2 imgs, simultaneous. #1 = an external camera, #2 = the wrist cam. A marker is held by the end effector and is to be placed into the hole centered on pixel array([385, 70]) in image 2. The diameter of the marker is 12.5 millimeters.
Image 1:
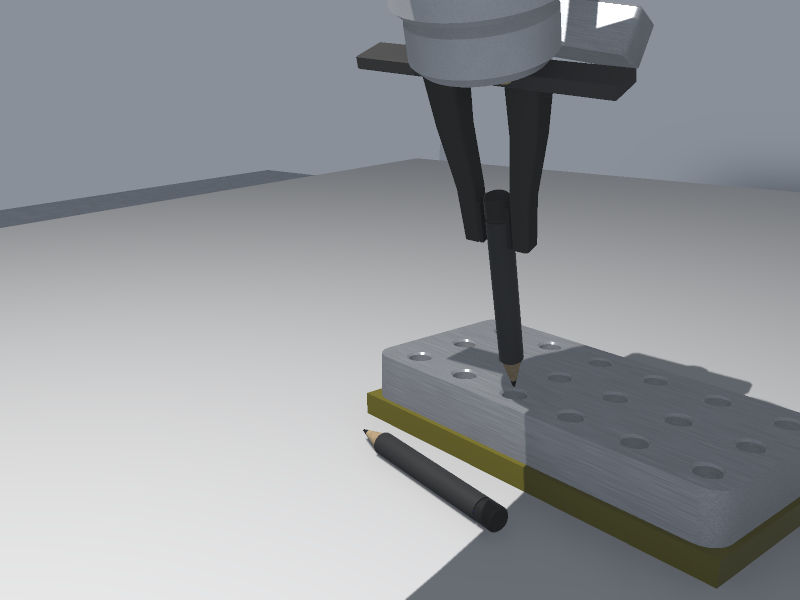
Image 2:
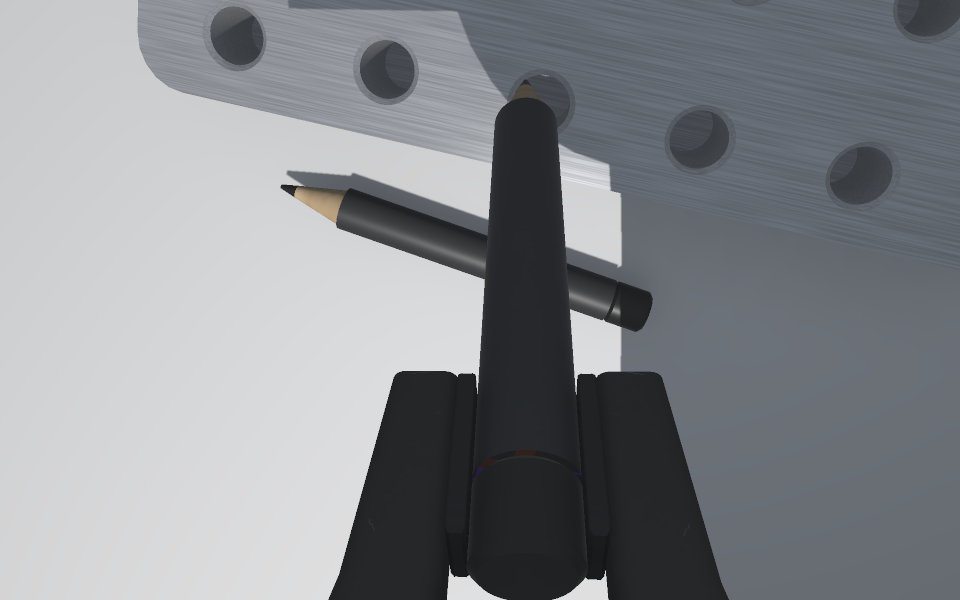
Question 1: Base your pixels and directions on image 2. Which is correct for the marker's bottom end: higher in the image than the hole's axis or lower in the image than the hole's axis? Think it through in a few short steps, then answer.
Leading end at (525, 82), hole at (385, 70)
Gap along the axis ≈ 1.8 mm
Pushed straight in, it lands at (526, 81)
Its miss has a component of 9.7 px toward the bottom of the picture
Scale that way ≈ 4.62 px/mm
Offset = 9.7 / 4.62 = 2.1 mm
=> lower
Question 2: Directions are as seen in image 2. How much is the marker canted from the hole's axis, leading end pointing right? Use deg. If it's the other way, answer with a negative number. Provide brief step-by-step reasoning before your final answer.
Leading end at (525, 82)
50 mm back along its center line: (526, 214)
If it were straight, that would be at (499, 109)
The difference has a component of 25.8 px right
At about 6.13 px/mm, that's 25.8 / 6.13 = 4.2 mm
Its rear end leans asin(4.2 / 50) = 5° that way, so its leading end points left
=> -5
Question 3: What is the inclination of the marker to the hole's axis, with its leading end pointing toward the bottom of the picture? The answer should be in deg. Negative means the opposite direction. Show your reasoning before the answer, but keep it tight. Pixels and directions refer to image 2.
Leading end at (525, 82)
50 mm back along its center line: (526, 214)
If it were straight, that would be at (499, 109)
The difference has a component of 107.9 px toward the bottom of the picture
At about 6.13 px/mm, that's 107.9 / 6.13 = 17.6 mm
Its rear end leans asin(17.6 / 50) = 21° that way, so its leading end points toward the top of the picture
=> -21
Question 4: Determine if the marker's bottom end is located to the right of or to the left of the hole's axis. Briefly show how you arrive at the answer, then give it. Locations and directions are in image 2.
Leading end at (525, 82), hole at (385, 70)
Gap along the axis ≈ 1.8 mm
Pushed straight in, it lands at (526, 81)
Its miss has a component of 140.4 px right
Scale that way ≈ 4.37 px/mm
Offset = 140.4 / 4.37 = 32.1 mm
=> right
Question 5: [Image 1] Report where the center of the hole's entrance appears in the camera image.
(464, 373)
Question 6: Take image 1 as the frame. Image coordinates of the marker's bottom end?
(513, 386)
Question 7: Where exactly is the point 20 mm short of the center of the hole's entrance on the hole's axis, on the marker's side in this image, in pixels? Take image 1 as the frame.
(465, 339)
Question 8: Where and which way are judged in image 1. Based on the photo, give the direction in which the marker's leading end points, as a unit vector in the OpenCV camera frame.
[0.14, 0.80, 0.58]
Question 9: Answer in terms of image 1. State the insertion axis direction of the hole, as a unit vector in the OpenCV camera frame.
[-0.01, 0.96, 0.28]
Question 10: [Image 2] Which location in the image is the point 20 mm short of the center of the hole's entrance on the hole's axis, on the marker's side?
(359, 77)
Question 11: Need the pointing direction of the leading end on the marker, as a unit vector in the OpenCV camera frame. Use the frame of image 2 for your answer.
[0.04, -0.66, 0.75]
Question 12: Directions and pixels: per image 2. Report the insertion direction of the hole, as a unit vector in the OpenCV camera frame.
[0.14, -0.36, 0.92]
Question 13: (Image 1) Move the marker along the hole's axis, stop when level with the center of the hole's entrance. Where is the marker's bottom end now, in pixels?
(513, 389)
